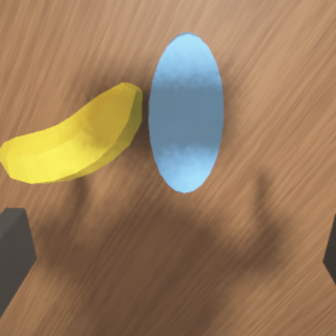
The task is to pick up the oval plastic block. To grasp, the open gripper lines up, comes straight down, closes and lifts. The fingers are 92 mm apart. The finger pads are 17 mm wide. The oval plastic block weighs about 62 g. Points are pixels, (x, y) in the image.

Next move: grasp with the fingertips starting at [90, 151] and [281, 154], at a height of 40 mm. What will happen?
The fingers miss it, and close on air.
